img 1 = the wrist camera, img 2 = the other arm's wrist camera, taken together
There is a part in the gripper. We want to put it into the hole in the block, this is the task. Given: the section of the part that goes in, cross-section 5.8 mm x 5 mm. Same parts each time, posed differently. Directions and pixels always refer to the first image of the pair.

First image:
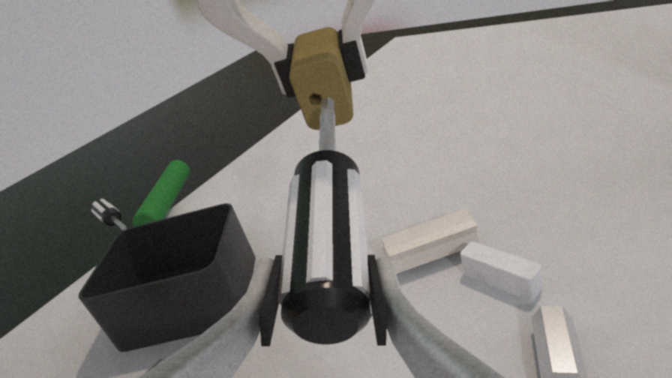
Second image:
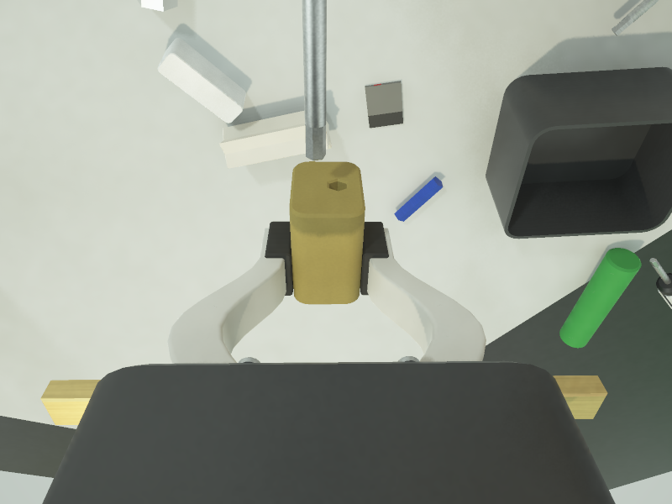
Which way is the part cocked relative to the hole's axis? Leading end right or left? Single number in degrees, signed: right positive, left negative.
0

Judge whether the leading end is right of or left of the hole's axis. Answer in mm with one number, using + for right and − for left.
5

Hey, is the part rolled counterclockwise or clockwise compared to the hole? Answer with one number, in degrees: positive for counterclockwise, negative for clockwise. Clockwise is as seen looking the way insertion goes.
-16
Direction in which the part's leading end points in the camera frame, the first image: [-0.01, -0.65, 0.76]

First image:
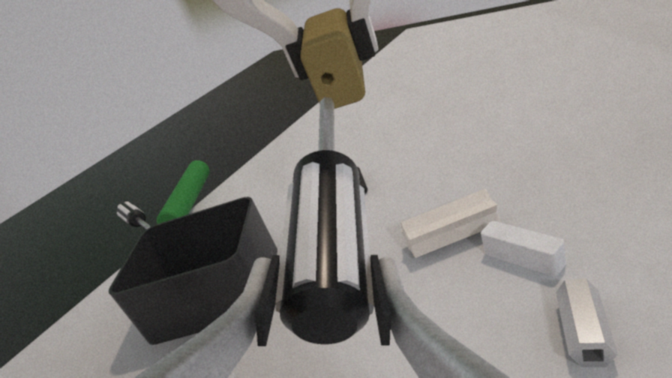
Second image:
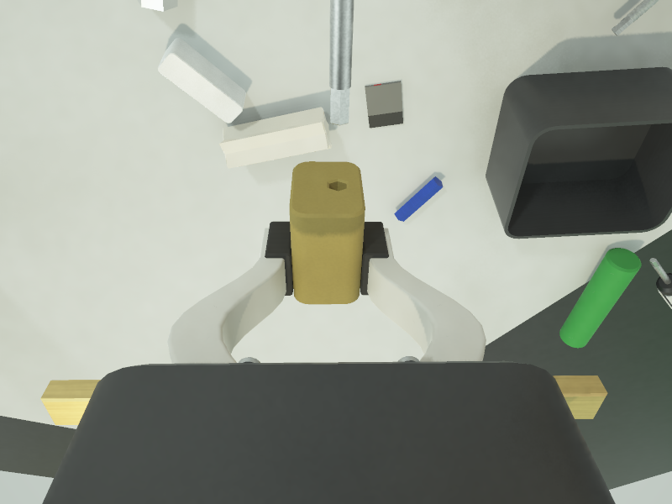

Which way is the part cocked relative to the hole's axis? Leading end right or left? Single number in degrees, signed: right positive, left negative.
0

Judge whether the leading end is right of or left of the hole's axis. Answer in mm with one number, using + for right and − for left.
0

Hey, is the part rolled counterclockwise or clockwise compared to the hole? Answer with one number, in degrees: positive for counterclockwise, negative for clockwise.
0
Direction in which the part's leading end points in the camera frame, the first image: [-0.01, -0.65, 0.76]
